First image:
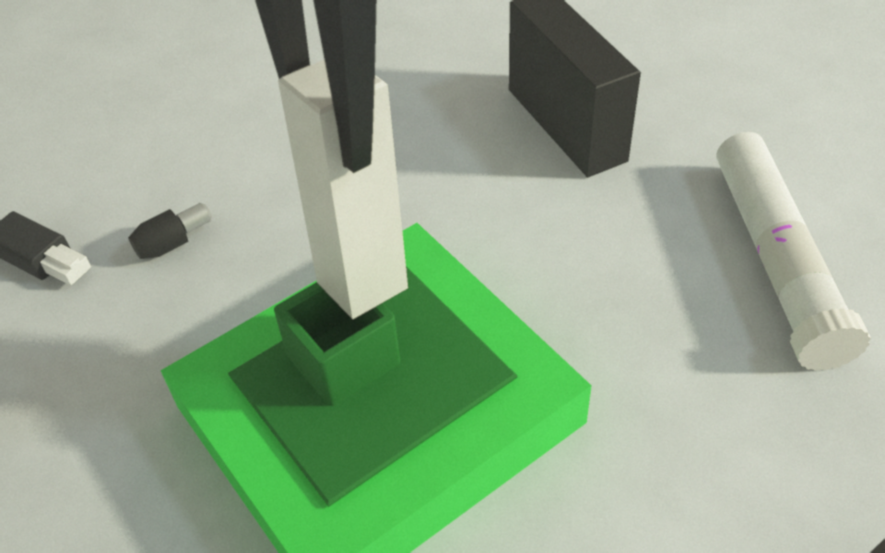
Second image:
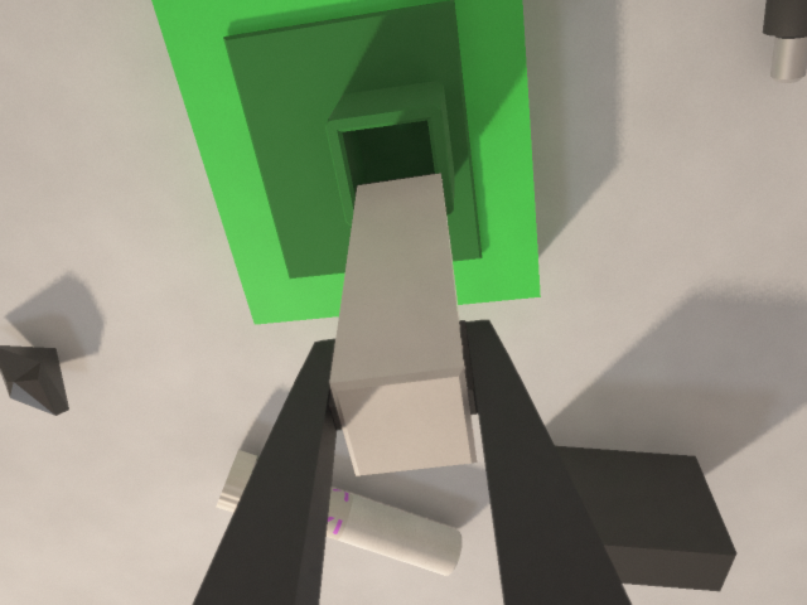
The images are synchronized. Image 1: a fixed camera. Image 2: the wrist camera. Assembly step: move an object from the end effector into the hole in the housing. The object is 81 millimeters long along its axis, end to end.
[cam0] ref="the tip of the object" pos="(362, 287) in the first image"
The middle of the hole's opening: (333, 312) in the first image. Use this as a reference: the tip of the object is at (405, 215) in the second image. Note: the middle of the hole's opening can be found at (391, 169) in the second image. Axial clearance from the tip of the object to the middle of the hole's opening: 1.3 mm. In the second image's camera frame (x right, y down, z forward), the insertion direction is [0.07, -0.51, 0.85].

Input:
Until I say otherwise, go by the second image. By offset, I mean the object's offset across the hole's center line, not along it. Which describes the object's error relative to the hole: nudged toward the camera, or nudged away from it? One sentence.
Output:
It's nudged away from the camera.
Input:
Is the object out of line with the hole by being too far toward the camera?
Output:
No
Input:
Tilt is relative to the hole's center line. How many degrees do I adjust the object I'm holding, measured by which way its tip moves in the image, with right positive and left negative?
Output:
4°
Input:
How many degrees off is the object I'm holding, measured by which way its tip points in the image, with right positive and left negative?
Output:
-4°
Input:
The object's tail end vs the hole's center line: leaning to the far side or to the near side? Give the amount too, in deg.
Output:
far side, 1 degree
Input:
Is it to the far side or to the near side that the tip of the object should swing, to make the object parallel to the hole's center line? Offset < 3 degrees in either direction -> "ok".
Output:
ok
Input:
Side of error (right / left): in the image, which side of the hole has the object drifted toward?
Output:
Right
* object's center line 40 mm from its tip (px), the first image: (348, 194)
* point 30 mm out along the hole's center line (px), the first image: (320, 250)
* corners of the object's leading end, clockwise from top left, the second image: (362, 187), (437, 176), (446, 242), (375, 252)
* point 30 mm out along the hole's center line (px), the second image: (379, 215)
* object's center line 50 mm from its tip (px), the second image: (406, 322)
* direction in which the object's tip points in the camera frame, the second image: [0.00, -0.55, 0.84]
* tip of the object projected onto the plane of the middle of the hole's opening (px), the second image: (405, 213)
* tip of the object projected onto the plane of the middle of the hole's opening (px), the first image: (362, 289)
